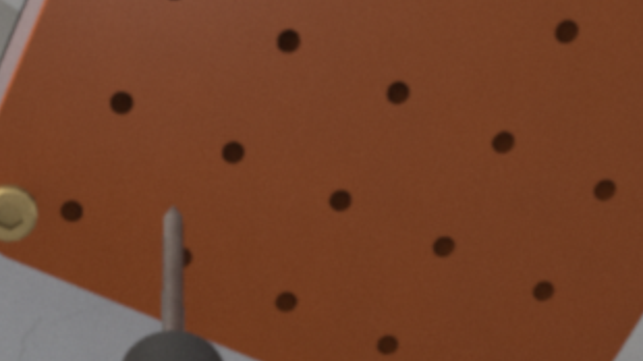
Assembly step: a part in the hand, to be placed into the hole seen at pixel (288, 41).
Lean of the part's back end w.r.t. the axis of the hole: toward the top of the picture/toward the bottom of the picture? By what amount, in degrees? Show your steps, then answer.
Tip at x=173, y=207
20 mm back along its center line: x=173, y=301
If it were straight, that would be at x=184, y=272
The difference has a component of 30.0 px toward the bottom of the picture
At about 9.86 px/mm, that's 30.0 / 9.86 = 3.0 mm
Its back end leans asin(3.0 / 20) = 9° that way, so its tip points toward the top of the picture
So: Down, 9 deg
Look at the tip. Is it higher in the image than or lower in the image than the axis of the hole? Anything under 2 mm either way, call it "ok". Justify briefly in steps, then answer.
Tip at x=173, y=207, hole at x=288, y=41
Gap along the axis ≈ 7.1 mm
Pushed straight in, it lands at x=170, y=188
Its miss has a component of 145.5 px toward the bottom of the picture
Scale that way ≈ 8.68 px/mm
Offset = 145.5 / 8.68 = 16.8 mm
So: Lower
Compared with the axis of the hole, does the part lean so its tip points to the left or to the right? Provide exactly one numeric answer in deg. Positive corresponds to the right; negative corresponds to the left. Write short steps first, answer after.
Tip at x=173, y=207
20 mm back along its center line: x=173, y=301
If it were straight, that would be at x=184, y=272
The difference has a component of 10.9 px to the left
At about 10.58 px/mm, that's 10.9 / 10.58 = 1.0 mm
Its back end leans asin(1.0 / 20) = 3° that way, so its tip points to the right
So: 3
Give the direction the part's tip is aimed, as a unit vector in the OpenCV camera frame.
[0.00, -0.49, 0.87]
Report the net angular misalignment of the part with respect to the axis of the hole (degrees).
9 deg
